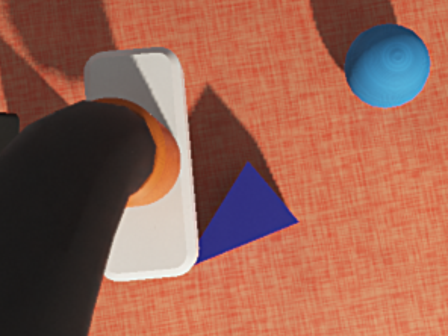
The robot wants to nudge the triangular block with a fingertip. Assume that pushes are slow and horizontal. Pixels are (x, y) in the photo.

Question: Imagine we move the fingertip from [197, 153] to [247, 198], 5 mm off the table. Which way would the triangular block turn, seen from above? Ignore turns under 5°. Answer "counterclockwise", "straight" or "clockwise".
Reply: clockwise
